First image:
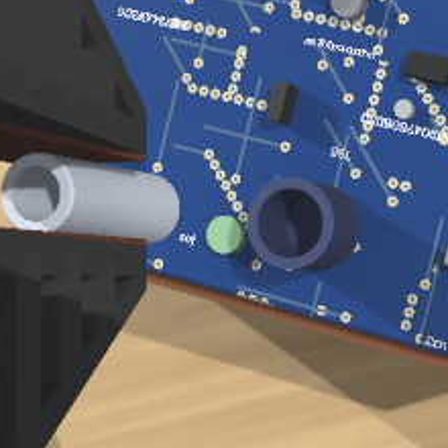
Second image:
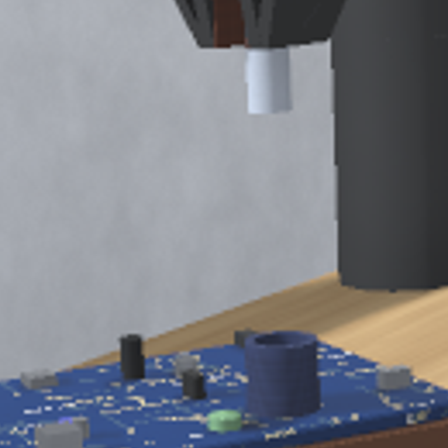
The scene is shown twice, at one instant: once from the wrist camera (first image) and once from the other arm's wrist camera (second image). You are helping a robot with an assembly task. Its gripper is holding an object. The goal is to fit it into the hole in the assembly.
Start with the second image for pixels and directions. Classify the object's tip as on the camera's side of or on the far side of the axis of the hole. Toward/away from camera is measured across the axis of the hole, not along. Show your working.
The second image: tip at (270, 111), hole at (281, 339)
The first image: tip at (147, 208), hole at (289, 223)
Let g be the gap along the axis, d the offset away from the second image's camera, and s the offset to the right in the second image
s ≈ -0.4 mm
In the second image it looks 42.9 mm out along the axis: 0.97 g + 0.23 d = 42.9
In the first image it looks 0.6 mm across the axis (down is positive): -0.83 d + 0.56 s = 0.6
Solving: g = 44.5 mm, d = -1.0 mm
Final answer: Camera's side
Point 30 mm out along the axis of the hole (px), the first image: (207, 211)
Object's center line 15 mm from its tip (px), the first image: (78, 199)
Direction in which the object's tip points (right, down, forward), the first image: [0.25, -0.01, 0.97]
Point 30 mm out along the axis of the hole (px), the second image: (275, 186)
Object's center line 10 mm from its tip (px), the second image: (268, 57)
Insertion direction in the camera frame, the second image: [0.06, 0.96, 0.27]
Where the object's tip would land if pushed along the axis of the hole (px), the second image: (279, 340)
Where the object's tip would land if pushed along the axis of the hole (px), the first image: (283, 226)
